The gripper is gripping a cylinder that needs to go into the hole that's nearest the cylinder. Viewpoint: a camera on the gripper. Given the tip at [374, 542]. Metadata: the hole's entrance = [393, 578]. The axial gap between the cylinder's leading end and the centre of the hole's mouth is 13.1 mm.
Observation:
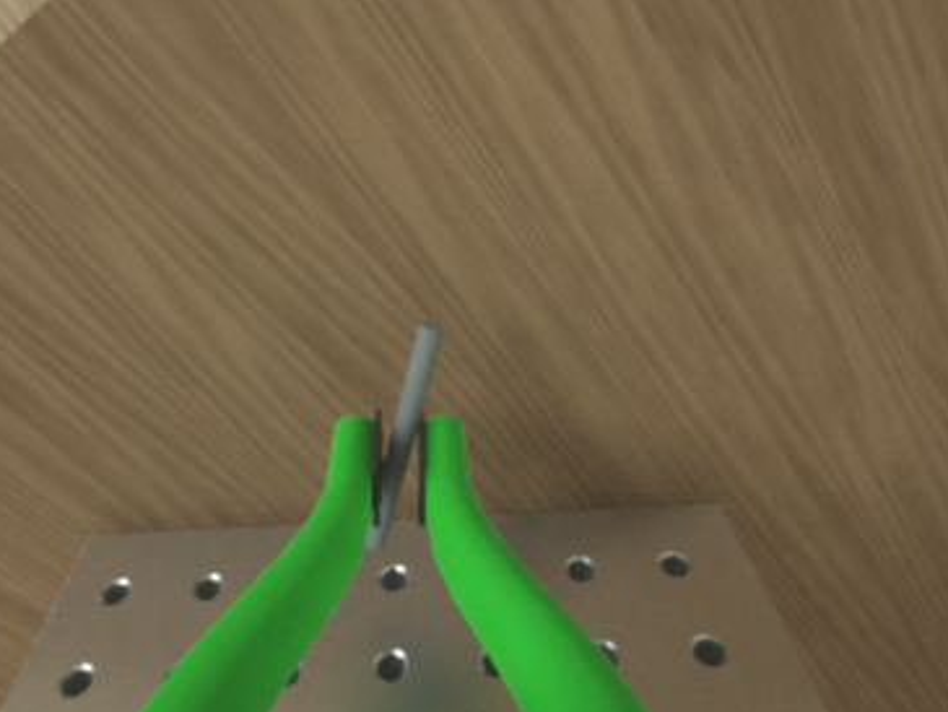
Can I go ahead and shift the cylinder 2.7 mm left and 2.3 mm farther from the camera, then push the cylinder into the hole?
Not yet. That move goes the wrong way. Tilt the cylinder's tail end 17.7° left and 5.2° closer to the camera, pivoting on its tip. Move the cylinder 2.7 mm right and 2.3 mm farther from the camera. Then guide it straight in.
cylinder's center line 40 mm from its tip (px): [426, 351]
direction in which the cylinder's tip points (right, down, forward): [-0.24, 0.90, 0.36]
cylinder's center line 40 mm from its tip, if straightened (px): [352, 361]
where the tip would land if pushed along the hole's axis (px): [380, 590]
